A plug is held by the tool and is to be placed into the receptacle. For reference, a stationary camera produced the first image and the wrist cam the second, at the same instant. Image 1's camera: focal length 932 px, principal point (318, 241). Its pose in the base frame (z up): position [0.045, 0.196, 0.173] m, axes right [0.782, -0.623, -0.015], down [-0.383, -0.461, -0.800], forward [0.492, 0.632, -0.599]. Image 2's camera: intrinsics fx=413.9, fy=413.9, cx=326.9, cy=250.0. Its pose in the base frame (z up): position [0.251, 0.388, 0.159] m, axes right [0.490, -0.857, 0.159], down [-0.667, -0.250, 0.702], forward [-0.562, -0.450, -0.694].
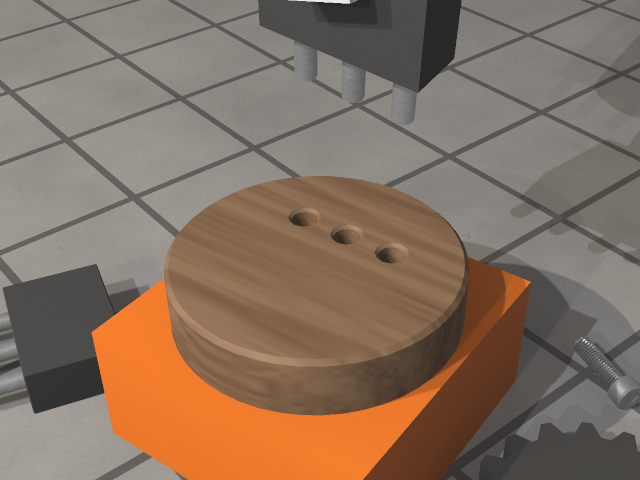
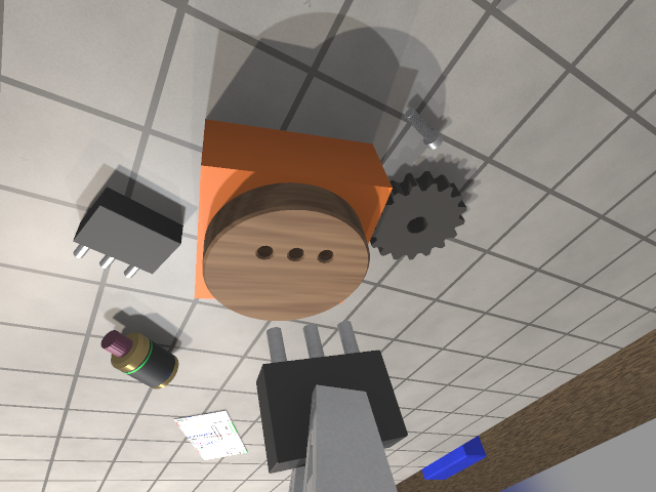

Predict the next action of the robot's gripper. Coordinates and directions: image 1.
Tilt the plug's tail end 10° farther from the camera, pivoting on its leading end. Move the plug 1.1 mm left and 1.0 mm closer to the camera. Then guide it straight in.

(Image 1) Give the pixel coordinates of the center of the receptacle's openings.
(347, 234)

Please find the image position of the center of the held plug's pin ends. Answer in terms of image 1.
(353, 95)

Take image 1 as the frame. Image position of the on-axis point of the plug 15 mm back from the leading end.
(355, 33)

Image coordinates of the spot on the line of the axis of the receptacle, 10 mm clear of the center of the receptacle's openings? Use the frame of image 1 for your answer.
(347, 197)

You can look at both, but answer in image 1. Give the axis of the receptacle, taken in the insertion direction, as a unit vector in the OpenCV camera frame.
[0.02, 0.80, 0.60]

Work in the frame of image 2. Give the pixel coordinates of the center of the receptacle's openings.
(296, 254)

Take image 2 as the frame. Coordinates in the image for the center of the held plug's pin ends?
(309, 327)

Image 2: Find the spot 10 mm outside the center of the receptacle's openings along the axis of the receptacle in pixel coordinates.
(299, 274)

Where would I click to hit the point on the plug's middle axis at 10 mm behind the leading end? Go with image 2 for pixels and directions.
(316, 356)

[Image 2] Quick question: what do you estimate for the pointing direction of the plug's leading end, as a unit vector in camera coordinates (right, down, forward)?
[-0.23, -0.79, 0.56]

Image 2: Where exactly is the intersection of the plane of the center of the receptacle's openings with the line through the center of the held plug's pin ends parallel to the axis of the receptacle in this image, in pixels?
(298, 252)

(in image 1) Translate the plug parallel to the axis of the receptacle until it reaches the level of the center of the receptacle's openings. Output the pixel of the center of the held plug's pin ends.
(351, 231)

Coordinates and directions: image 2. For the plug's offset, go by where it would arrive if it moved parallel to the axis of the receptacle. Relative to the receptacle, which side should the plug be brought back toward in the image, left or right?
Left

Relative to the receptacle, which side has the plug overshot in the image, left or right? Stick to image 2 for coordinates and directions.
Right
